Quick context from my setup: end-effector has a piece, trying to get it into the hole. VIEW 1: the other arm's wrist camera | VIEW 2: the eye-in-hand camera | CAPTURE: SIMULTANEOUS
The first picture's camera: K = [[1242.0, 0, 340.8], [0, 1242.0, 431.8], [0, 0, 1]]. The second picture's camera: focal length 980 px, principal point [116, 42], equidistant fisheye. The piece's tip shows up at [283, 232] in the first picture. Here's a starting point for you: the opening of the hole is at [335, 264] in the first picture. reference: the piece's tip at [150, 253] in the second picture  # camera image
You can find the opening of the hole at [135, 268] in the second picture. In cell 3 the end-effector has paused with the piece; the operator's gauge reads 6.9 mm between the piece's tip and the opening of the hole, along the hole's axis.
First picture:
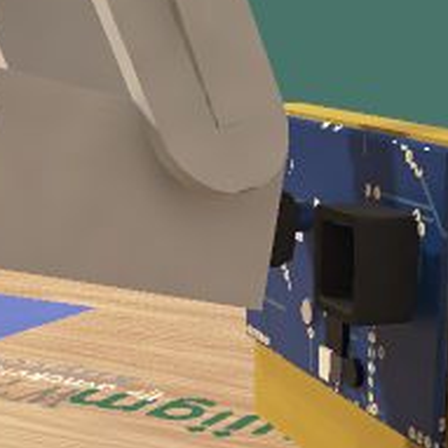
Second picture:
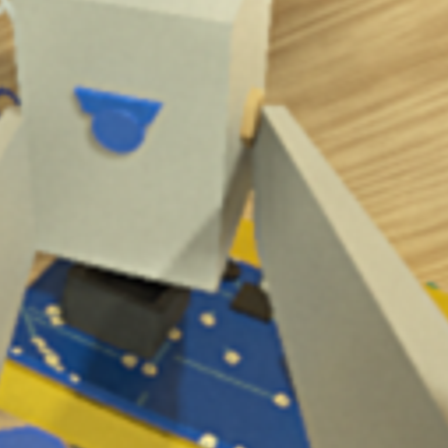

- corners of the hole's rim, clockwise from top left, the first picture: [319, 217], [353, 230], [351, 313], [317, 296]
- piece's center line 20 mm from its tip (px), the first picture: [156, 206]
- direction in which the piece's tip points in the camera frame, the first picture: [0.83, 0.08, 0.55]
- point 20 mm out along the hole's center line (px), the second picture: [160, 154]
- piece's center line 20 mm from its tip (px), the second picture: [150, 144]
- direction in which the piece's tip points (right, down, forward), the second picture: [0.02, 0.83, 0.55]
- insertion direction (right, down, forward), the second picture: [-0.17, 0.90, 0.40]
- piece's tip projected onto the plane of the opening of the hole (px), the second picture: [141, 291]
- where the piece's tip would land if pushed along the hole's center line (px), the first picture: [327, 230]

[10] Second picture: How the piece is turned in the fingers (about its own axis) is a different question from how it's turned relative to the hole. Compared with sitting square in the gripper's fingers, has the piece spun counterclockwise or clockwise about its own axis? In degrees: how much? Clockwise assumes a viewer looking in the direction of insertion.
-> clockwise, 18 deg

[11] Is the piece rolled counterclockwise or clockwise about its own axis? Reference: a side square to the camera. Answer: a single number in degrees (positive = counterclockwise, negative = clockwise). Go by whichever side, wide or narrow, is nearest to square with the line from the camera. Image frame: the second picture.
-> -17

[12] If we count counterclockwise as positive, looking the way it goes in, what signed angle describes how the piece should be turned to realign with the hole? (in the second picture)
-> -7°

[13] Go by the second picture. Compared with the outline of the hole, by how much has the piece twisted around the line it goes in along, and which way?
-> Anticlockwise, 7°.

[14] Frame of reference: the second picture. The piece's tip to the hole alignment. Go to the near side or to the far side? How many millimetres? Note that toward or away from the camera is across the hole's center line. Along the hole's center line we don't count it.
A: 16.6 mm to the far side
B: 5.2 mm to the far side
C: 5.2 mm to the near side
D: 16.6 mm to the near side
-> B

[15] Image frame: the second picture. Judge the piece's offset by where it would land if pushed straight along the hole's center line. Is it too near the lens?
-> Yes

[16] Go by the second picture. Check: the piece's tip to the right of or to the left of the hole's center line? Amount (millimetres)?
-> right, 1.7 mm

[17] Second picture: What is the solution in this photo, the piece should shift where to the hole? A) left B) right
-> A

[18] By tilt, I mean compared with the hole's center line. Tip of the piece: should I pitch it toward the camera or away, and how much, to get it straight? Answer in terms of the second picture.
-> Toward, 11°

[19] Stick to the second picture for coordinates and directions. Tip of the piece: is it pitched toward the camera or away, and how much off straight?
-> Away, 11°

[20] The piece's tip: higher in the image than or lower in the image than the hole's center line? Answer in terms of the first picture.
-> higher

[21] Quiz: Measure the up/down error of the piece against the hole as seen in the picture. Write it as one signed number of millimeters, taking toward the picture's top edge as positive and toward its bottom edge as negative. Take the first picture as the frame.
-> +5.0 mm
